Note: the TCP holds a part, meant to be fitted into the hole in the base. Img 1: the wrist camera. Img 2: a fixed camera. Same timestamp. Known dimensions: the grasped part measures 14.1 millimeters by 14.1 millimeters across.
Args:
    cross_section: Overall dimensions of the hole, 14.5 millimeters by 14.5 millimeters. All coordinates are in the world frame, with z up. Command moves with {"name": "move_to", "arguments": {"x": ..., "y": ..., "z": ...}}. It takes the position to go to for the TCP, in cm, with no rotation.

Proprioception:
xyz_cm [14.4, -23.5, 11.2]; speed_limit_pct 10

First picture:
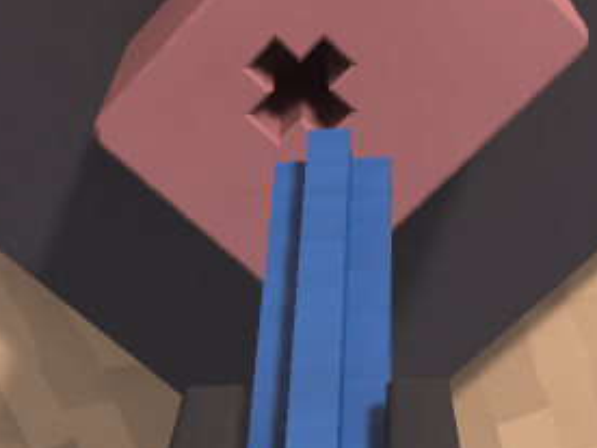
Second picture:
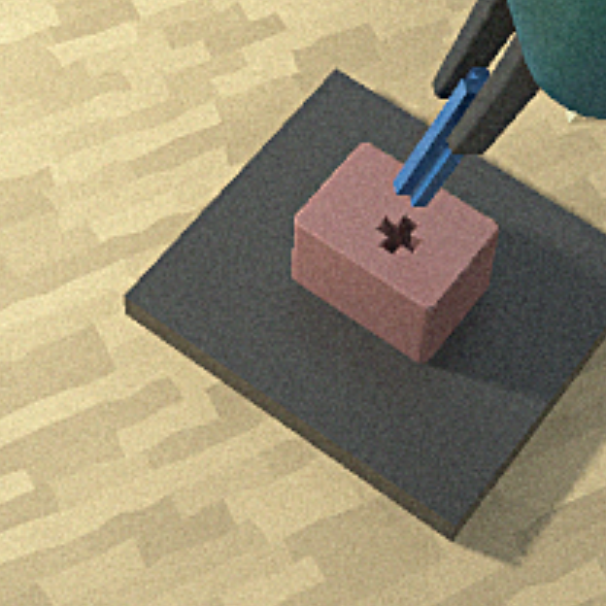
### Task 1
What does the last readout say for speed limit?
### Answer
10%
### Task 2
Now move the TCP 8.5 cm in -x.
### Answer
{"name": "move_to", "arguments": {"x": 5.9, "y": -23.5, "z": 11.2}}
